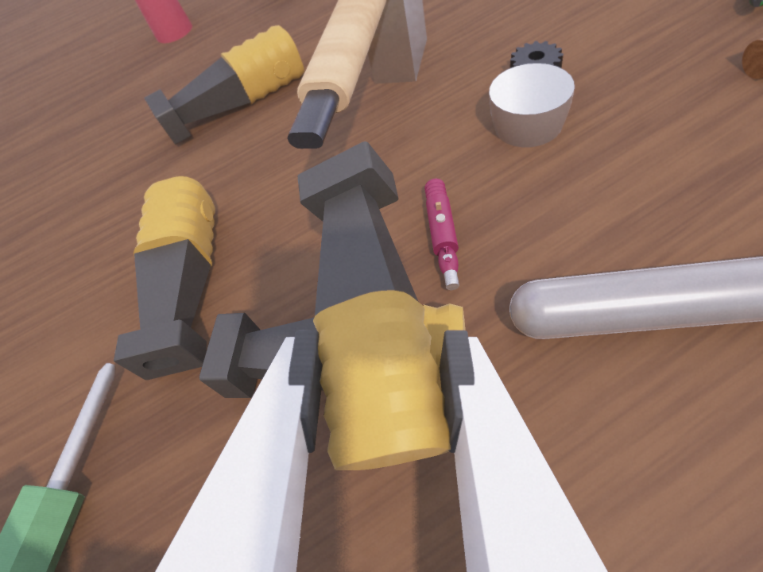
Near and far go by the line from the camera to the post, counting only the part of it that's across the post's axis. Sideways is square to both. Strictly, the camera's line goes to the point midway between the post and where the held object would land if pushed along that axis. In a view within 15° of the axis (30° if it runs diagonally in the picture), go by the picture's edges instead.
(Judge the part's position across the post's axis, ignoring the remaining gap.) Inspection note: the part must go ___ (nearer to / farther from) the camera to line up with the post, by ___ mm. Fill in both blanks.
Farther from, 6.6 mm
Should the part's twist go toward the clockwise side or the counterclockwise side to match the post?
clockwise
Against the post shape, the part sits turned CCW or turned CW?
CCW
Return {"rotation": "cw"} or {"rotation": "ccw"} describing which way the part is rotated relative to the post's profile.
{"rotation": "ccw"}
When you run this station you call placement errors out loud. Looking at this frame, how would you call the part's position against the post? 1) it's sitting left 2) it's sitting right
2
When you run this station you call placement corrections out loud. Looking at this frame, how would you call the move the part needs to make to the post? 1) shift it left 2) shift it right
1
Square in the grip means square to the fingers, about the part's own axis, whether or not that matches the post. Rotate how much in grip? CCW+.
-27°
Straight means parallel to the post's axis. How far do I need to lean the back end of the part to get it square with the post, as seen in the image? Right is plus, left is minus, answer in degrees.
-21°
